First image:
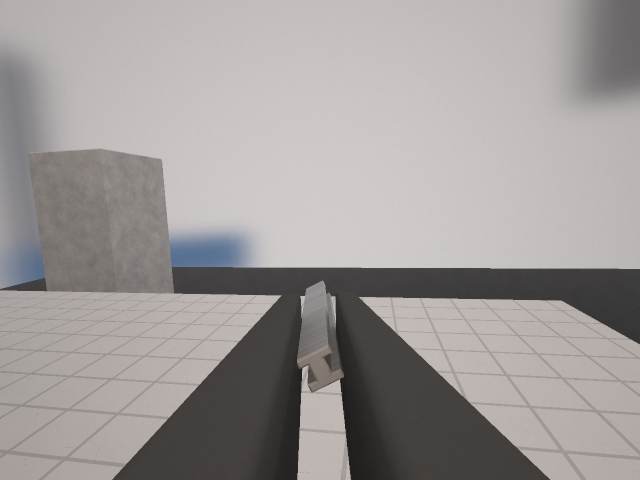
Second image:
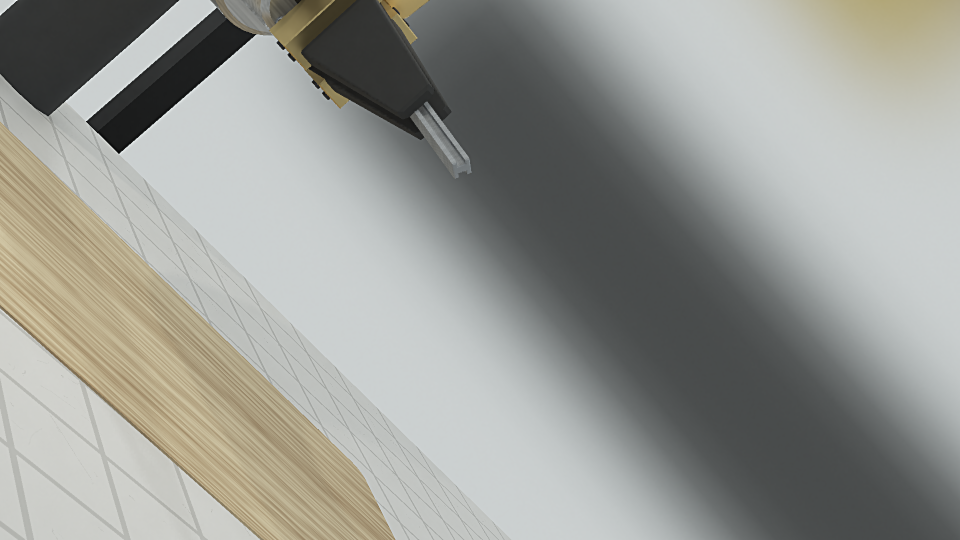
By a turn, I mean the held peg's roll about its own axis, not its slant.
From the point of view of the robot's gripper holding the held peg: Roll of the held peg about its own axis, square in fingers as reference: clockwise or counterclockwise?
Counterclockwise
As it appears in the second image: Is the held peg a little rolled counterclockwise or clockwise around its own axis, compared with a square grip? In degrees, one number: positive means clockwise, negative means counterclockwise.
25
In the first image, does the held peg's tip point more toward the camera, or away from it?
Away
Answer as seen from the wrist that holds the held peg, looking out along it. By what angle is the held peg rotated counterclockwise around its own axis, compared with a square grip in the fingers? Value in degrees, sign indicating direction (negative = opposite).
25
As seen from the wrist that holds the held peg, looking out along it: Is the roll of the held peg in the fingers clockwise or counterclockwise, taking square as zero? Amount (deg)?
Counterclockwise, 25°
